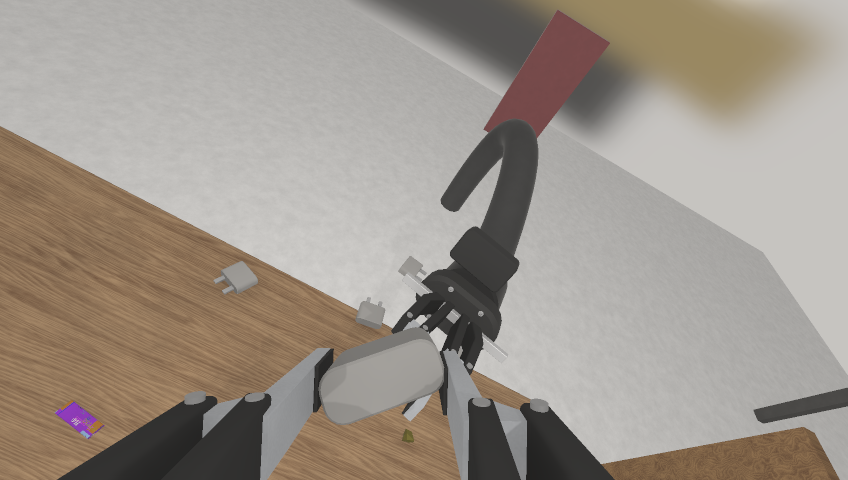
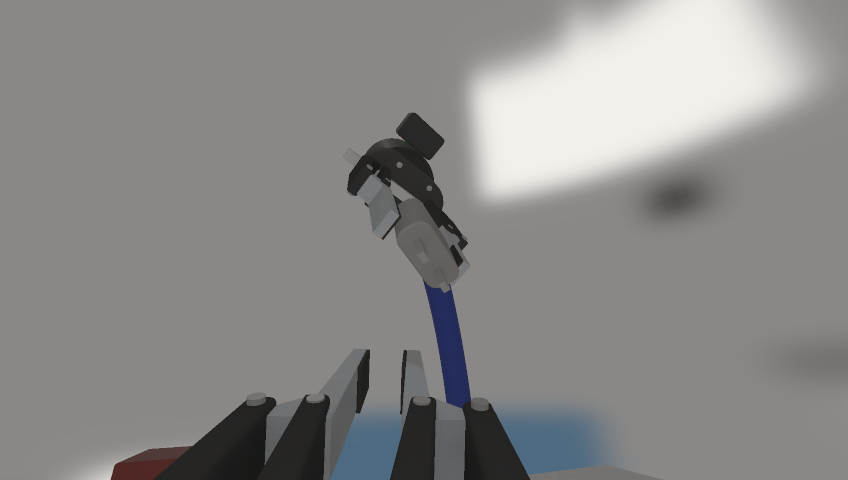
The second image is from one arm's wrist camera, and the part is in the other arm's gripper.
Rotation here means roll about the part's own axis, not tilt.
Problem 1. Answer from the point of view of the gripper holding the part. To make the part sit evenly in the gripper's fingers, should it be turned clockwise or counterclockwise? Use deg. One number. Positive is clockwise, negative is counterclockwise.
20

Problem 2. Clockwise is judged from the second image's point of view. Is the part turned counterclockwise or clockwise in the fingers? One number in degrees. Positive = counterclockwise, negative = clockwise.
-20

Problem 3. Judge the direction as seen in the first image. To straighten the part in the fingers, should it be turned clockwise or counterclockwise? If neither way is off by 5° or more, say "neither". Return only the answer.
clockwise

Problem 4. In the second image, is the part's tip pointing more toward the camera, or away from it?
toward

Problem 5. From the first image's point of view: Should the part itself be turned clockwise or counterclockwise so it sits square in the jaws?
clockwise
